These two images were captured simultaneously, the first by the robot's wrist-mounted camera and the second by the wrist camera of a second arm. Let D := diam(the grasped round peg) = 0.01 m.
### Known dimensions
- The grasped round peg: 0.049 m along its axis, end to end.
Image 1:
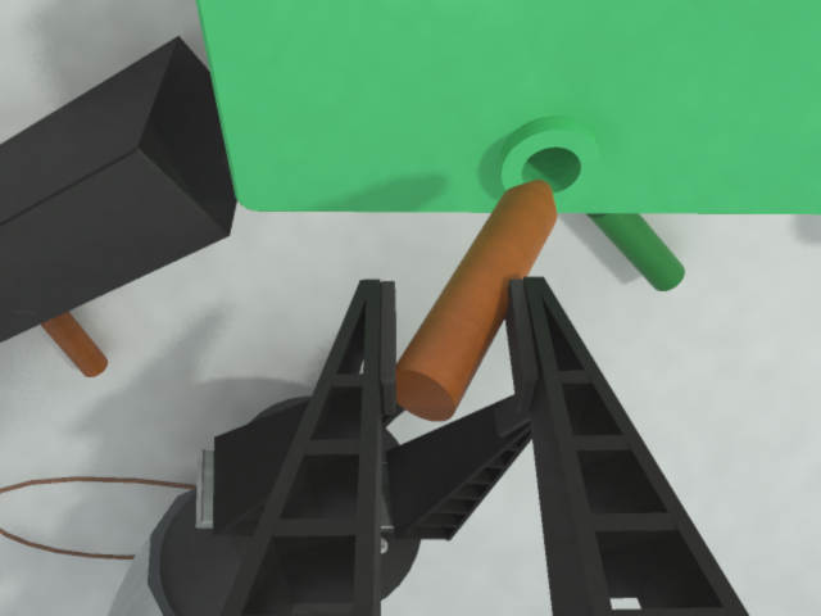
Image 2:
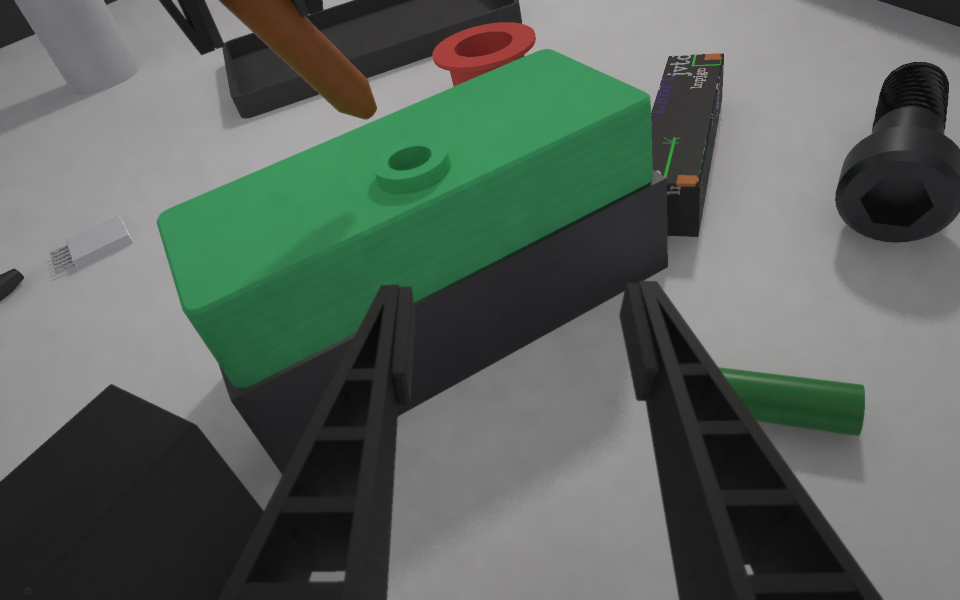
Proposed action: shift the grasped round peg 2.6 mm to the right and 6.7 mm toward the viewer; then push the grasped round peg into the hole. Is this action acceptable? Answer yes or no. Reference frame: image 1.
No. That move goes the wrong way. Tilt the grasped round peg's rear end 25 degrees to the right and 10 degrees away from the viewer, pivoting on its tip. Move the grasped round peg 2.6 mm to the right and 6.7 mm away from the viewer. Then push it straight in.
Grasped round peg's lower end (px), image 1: (540,190)
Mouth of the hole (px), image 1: (551,171)
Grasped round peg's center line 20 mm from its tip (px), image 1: (498,262)
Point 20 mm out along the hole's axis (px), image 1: (566,245)
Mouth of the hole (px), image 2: (409,158)
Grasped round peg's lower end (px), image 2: (370,112)
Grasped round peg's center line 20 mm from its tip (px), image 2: (308,52)
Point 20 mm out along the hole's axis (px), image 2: (386,81)
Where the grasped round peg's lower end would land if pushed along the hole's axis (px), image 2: (384,156)
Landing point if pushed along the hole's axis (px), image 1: (531,146)
